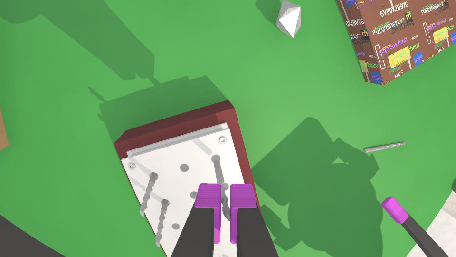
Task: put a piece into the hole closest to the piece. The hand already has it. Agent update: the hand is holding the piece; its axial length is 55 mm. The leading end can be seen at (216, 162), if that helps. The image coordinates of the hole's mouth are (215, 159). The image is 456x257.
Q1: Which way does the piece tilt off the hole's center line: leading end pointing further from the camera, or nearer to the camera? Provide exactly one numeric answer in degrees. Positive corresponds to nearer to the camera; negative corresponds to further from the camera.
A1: +0.3
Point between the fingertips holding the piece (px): (225, 200)
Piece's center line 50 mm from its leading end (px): (226, 210)
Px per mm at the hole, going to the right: 1.7
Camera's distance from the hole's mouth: 15.5 cm
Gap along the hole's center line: 6.7 mm
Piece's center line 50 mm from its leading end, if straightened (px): (226, 210)
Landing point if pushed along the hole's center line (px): (215, 158)
